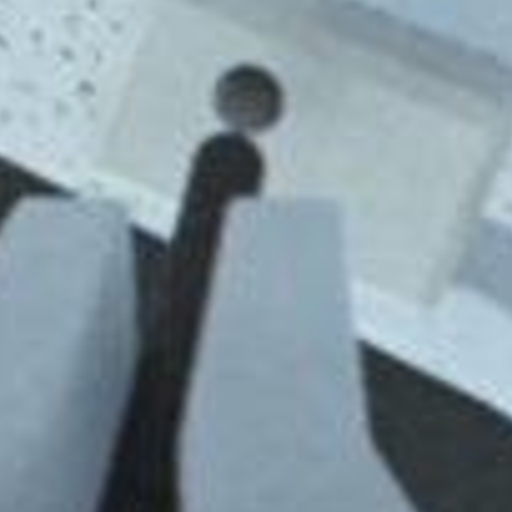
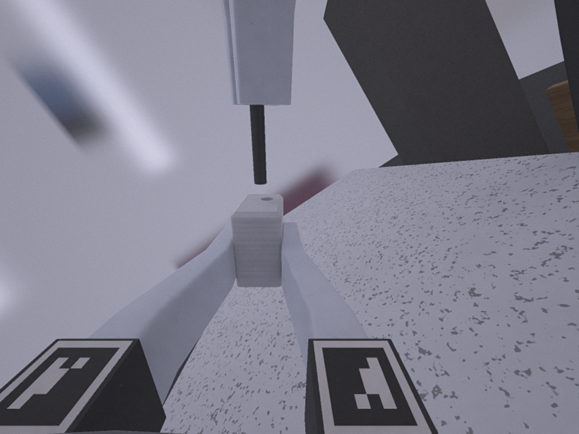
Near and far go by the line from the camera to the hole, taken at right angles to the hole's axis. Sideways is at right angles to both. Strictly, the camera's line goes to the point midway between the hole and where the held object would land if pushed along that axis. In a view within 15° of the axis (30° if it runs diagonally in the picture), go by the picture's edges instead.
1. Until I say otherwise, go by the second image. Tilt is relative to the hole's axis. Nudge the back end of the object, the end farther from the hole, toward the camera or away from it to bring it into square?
Away from it

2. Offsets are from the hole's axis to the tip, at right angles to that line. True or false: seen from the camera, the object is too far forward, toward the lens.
True

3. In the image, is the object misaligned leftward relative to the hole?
Yes
